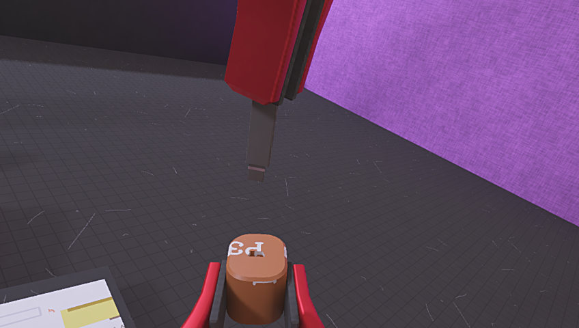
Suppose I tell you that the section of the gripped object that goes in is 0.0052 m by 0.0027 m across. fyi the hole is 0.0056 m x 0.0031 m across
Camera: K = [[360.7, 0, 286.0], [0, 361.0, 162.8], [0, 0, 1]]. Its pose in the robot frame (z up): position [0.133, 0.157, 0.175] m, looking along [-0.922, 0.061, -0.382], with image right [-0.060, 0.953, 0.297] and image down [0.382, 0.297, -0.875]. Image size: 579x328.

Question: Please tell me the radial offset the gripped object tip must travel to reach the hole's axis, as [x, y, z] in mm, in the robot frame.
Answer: [4.5, 1.6, 0.4]
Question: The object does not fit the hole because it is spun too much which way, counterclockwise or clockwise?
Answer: clockwise
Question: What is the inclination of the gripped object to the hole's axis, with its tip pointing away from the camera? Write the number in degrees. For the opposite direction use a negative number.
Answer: 4
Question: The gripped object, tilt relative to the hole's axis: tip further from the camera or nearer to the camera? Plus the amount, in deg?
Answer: Further, 4°
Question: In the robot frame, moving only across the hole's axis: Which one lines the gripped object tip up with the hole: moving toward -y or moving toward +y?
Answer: +y
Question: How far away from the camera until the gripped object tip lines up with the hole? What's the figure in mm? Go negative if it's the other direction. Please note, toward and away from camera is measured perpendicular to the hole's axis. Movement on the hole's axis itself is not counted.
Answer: -4.6
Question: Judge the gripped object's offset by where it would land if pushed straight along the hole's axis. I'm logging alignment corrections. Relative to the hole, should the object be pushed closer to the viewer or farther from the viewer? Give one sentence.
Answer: It should be pushed closer to the viewer.
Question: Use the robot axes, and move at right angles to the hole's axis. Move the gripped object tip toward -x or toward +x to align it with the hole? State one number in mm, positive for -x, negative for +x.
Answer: -4.5
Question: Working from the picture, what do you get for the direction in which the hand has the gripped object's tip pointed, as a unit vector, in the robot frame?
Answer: [-0.07, 0.15, -0.99]
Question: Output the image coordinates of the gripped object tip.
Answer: [255, 178]
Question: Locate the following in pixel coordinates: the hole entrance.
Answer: [256, 253]
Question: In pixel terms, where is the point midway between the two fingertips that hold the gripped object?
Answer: [263, 92]
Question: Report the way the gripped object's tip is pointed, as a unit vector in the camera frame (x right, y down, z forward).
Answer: [-0.15, 0.88, 0.45]
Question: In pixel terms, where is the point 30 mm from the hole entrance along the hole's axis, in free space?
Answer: [259, 171]
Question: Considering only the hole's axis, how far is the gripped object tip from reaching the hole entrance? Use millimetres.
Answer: 25.2 mm
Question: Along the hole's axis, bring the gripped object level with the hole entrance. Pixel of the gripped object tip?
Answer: [253, 245]
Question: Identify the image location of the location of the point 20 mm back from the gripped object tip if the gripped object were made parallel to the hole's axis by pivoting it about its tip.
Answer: [258, 117]
